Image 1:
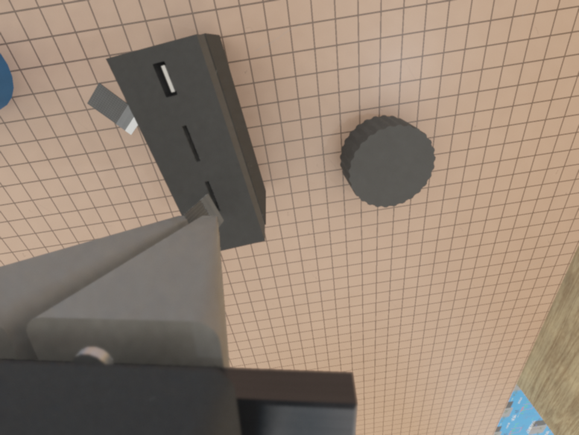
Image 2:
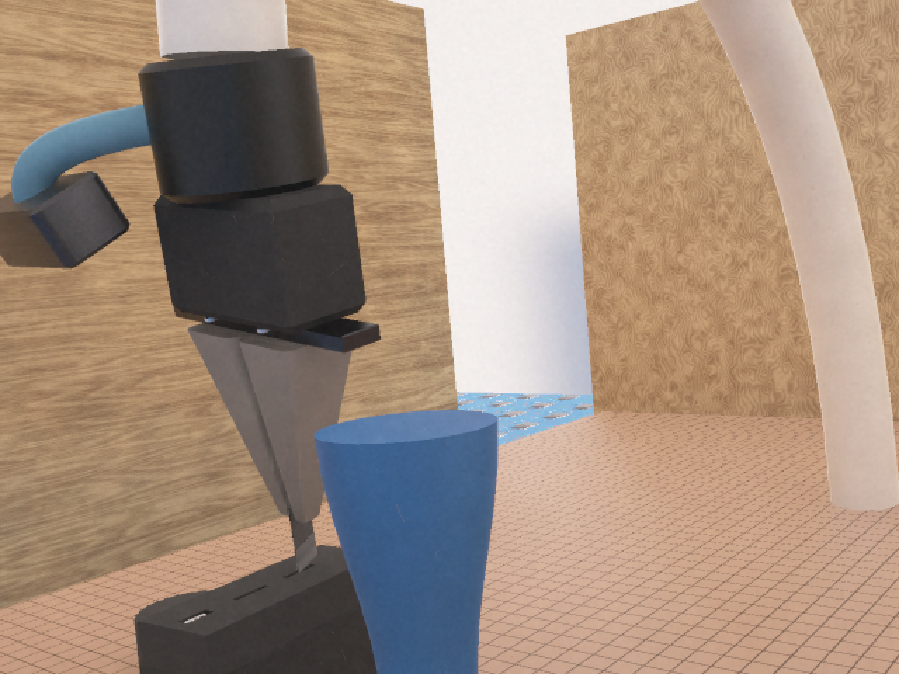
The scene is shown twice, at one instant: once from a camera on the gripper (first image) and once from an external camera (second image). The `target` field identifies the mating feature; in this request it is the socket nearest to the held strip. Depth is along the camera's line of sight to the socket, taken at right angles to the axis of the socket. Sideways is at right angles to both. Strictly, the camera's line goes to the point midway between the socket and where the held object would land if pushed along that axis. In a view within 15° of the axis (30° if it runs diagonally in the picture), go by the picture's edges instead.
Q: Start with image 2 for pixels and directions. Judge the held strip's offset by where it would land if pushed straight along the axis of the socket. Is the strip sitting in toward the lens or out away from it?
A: out

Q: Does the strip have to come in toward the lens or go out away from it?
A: in

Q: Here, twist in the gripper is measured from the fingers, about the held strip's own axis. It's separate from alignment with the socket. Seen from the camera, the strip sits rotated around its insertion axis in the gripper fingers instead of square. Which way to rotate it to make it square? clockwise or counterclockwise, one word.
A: clockwise

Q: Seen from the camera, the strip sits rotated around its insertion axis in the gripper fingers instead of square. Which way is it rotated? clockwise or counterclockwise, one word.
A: counterclockwise

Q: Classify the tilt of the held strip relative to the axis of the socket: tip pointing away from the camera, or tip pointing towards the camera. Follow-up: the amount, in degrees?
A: 12° away

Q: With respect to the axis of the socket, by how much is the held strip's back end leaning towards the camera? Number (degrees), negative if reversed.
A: +12

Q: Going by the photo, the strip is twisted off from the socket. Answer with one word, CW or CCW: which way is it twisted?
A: CCW

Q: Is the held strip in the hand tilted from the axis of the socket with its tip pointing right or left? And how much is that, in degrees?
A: 3° right

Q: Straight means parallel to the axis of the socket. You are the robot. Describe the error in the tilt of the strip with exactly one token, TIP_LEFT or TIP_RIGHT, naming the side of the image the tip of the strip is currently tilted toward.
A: TIP_RIGHT

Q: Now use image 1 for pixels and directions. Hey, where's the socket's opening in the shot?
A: (212, 196)

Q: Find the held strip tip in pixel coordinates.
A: (215, 207)

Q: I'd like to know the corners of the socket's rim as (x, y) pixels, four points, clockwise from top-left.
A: (204, 182), (208, 181), (220, 210), (216, 211)

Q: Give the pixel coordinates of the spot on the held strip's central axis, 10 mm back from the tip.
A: (208, 214)

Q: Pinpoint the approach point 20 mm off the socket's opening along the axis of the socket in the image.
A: (205, 218)

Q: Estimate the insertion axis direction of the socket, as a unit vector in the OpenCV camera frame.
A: [-0.07, -0.51, 0.86]

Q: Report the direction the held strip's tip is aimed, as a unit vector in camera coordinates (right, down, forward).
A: [0.07, -0.37, 0.93]

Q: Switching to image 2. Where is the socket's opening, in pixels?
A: (299, 571)

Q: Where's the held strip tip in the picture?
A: (307, 563)

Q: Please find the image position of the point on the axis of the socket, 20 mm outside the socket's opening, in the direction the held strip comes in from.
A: (294, 521)

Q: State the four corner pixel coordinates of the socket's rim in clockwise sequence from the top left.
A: (283, 577), (311, 564), (314, 565), (286, 577)

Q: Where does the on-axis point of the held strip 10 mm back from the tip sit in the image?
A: (304, 540)

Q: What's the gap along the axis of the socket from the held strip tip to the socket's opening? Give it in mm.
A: 2 mm

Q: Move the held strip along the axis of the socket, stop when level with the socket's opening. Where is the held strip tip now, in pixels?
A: (308, 567)

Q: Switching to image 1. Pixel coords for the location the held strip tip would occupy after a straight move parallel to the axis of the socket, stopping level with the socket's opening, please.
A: (215, 205)

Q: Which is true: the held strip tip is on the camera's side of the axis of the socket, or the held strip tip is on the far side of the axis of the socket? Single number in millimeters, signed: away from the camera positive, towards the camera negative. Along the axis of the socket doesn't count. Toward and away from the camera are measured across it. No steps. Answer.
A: +4

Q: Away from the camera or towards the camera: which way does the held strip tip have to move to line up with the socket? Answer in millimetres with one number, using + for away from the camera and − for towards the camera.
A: -4
